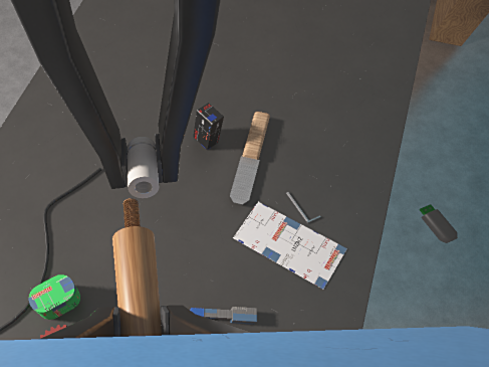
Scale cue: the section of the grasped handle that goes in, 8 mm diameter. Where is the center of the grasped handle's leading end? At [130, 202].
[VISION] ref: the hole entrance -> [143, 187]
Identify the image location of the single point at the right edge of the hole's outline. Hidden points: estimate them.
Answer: [151, 187]
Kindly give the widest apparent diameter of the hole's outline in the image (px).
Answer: 17
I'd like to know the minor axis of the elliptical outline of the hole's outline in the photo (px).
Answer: 12
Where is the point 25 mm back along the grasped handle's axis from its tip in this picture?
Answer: [134, 245]
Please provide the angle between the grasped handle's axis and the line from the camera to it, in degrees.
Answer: 53
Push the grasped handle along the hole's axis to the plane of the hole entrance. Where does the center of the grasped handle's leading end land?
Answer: [130, 195]
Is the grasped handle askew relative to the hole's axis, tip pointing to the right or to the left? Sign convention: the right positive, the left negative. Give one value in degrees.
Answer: -2
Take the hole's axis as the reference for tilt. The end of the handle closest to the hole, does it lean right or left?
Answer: It leans left.
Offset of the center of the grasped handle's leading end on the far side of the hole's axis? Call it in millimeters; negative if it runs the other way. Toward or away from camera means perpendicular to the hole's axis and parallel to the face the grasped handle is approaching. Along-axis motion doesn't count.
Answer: 4.9
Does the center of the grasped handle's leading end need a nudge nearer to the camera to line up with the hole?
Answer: Yes
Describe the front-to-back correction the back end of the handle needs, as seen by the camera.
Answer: Leaning toward the camera
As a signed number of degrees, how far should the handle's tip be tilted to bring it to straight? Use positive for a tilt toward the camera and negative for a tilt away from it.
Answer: -2°
